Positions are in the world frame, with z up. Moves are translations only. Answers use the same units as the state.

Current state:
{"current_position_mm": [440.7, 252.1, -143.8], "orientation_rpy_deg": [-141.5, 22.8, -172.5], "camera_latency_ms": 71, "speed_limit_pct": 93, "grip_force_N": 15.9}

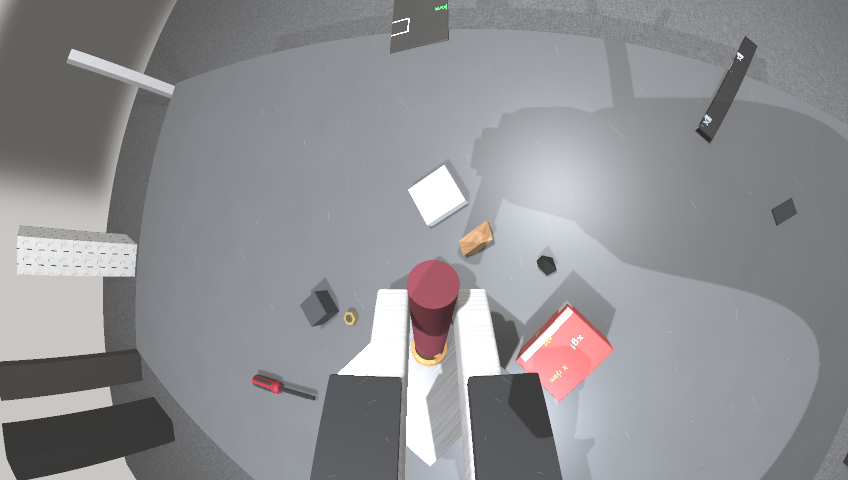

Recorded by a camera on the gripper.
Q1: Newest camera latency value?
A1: 71 ms
